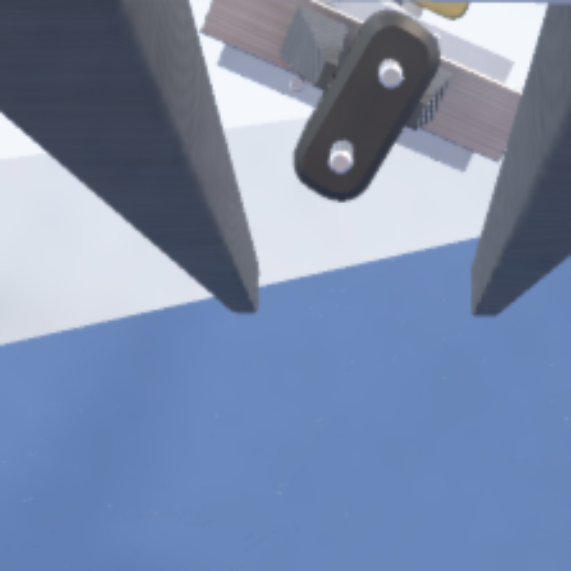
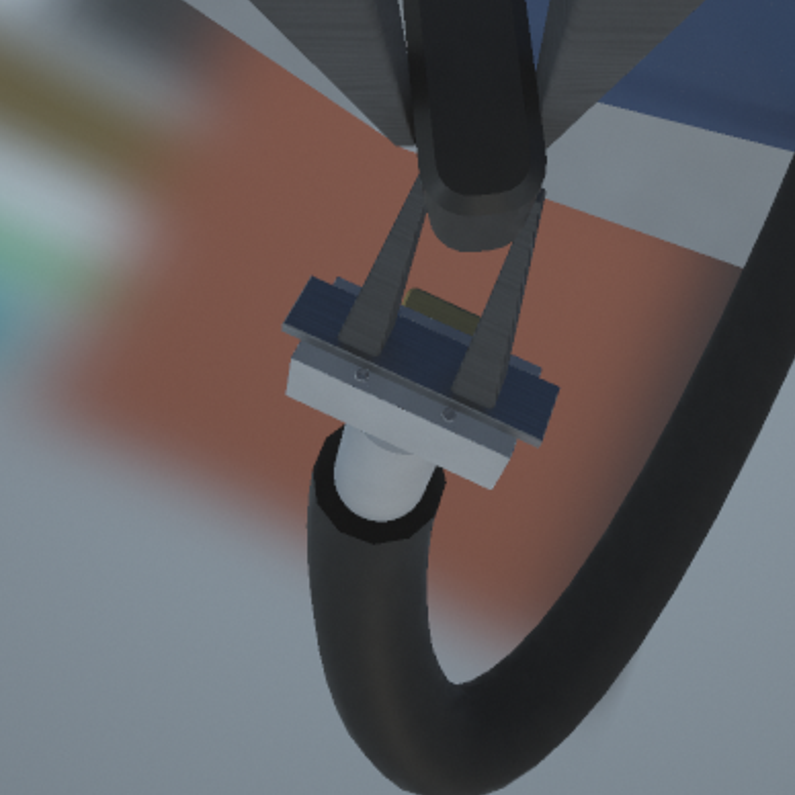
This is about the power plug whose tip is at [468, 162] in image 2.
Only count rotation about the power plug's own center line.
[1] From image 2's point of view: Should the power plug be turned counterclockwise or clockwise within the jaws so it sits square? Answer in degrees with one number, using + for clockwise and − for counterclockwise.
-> 7

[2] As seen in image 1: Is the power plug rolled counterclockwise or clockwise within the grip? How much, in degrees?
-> clockwise, 7°

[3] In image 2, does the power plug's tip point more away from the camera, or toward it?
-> away

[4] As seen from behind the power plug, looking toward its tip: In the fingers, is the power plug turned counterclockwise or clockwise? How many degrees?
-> counterclockwise, 7°

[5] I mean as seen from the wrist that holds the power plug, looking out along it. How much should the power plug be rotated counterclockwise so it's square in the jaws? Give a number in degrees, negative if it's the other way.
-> -7
